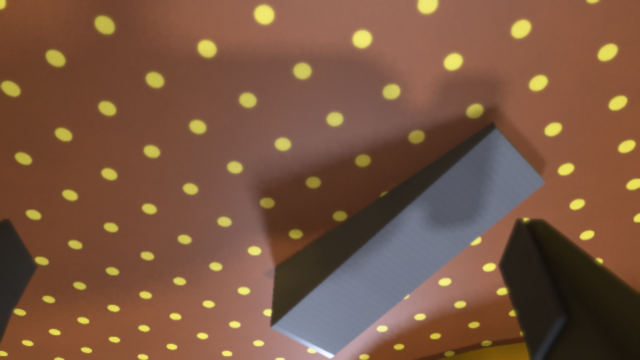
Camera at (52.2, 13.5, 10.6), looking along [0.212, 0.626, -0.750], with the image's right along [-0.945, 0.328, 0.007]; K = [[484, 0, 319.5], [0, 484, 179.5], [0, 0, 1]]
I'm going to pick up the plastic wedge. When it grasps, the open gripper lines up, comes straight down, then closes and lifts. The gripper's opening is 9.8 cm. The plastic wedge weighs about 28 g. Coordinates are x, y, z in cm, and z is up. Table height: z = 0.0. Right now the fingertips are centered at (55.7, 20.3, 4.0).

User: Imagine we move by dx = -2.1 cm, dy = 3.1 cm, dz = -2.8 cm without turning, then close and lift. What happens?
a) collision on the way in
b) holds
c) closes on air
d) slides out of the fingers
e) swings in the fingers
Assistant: d
